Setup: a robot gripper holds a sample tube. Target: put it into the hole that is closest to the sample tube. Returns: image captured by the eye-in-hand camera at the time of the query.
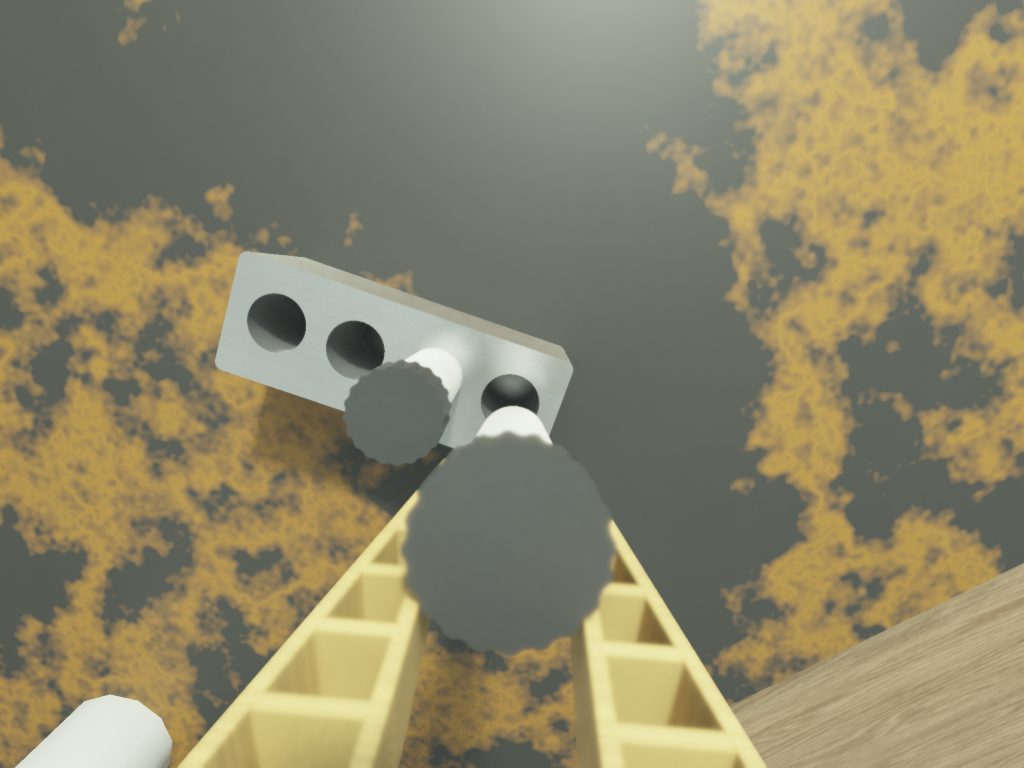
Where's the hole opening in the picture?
(510, 402)
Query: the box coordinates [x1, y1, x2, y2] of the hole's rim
[480, 374, 539, 431]
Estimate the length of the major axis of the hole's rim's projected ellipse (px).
59 px
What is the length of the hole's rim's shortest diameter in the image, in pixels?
57 px
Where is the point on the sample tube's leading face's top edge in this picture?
(512, 409)
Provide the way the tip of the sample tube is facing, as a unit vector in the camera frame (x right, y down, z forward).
[0.01, -0.02, 1.00]
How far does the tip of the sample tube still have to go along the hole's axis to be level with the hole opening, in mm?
Can't tell exactly from nearly end-on: about 16 to 40 mm. A side view would help.
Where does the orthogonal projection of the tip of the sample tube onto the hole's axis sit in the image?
(507, 421)
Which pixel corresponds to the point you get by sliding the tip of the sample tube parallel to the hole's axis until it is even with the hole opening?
(514, 417)
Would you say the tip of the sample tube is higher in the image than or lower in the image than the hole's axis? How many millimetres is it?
lower, 6.5 mm
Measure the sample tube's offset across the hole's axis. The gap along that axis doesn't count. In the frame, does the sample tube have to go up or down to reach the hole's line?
It has to go up in the frame.
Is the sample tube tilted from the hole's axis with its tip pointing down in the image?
yes
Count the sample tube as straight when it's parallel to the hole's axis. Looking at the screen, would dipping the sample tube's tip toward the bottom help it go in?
No
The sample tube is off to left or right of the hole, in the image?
Right
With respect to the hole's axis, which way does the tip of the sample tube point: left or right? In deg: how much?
left, 1 degree
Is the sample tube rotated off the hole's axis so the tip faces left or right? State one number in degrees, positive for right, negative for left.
-1
